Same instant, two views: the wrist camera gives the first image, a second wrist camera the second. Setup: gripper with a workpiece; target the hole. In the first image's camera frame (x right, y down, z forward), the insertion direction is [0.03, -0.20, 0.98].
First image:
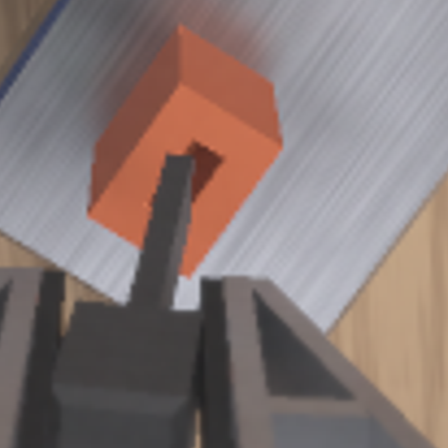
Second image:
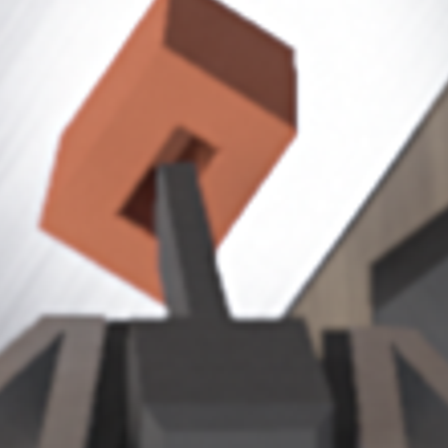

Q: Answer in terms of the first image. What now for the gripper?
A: Swing the workpiece's tail end 6° right and 3° towards the camera, pivoting on its tip. Twist it 31° clockwise, as seen from its tail end. Shift the workpiece 0.6 mm right and 0.8 mm away from the camera. Then guide it straight in.
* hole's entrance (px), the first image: [184, 182]
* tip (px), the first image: [178, 187]
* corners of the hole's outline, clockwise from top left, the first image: [192, 139], [223, 159], [176, 224], [146, 205]
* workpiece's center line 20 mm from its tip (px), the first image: [154, 290]
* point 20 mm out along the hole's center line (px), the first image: [187, 272]
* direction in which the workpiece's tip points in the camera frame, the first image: [0.13, -0.25, 0.96]
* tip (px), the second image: [175, 210]
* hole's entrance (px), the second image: [168, 182]
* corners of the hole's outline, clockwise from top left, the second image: [178, 123], [221, 150], [158, 240], [116, 214]
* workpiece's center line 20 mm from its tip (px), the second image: [198, 321]
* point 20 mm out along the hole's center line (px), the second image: [155, 304]
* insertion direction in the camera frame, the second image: [0.03, -0.20, 0.98]
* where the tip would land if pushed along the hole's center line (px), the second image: [177, 192]
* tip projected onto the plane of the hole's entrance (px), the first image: [178, 174]
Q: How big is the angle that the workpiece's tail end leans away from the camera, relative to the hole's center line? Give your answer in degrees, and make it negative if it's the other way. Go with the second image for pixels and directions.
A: -4
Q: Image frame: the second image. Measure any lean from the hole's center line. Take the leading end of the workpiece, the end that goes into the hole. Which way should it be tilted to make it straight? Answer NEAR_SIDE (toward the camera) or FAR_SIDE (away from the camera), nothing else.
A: NEAR_SIDE
